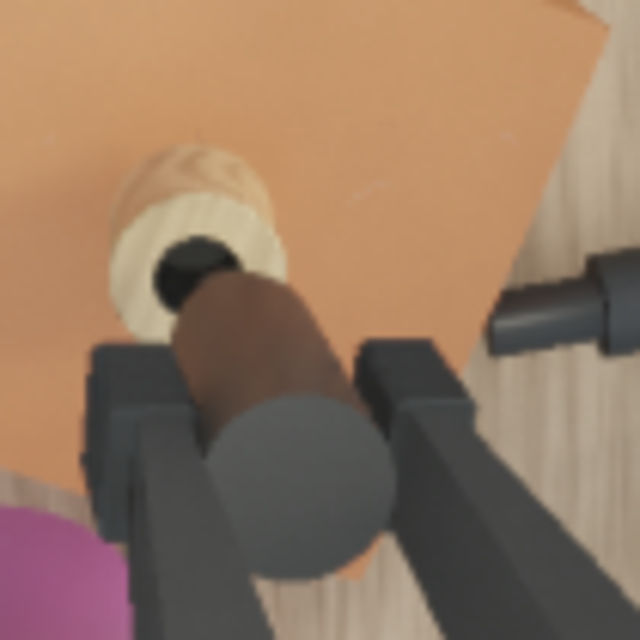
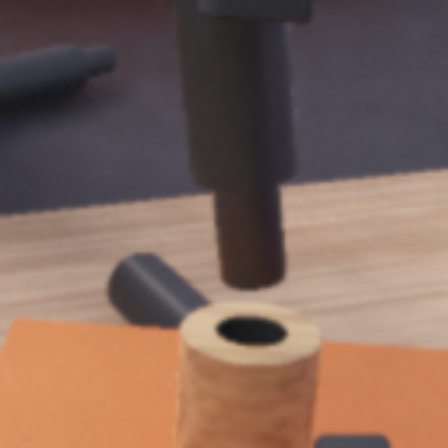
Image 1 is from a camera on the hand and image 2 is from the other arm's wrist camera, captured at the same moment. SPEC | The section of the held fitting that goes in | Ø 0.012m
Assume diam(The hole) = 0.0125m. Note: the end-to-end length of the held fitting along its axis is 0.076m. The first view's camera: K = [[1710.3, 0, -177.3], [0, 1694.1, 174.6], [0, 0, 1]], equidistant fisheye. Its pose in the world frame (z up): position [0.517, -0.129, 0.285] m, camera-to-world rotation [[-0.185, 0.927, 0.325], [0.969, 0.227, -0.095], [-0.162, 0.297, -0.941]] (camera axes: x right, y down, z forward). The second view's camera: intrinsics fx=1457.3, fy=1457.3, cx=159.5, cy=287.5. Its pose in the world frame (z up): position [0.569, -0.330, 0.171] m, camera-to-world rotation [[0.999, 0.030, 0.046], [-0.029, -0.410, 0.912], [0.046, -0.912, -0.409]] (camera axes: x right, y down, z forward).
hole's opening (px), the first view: x=198, y=279
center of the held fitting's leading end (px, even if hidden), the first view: x=230, y=309
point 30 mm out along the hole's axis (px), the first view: x=208, y=364
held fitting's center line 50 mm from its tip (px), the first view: x=269, y=412
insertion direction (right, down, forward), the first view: [0.16, -0.30, 0.94]
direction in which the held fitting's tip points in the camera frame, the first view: [0.15, -0.15, 0.98]
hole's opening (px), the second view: x=251, y=330
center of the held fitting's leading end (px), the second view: x=253, y=277
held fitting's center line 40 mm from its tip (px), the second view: x=234, y=61
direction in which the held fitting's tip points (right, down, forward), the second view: [0.11, 0.90, 0.43]
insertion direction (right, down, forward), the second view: [-0.05, 0.91, 0.41]
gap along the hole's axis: 9 mm
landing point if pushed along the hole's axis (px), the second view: x=250, y=320
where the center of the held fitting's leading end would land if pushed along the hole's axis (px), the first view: x=226, y=286

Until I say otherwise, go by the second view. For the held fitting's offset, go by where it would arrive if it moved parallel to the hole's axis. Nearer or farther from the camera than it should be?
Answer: farther

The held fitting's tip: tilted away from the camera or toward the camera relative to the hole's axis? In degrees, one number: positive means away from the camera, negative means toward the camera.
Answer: 2

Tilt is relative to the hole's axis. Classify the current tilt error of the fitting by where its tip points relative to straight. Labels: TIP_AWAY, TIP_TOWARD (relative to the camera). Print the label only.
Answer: TIP_AWAY
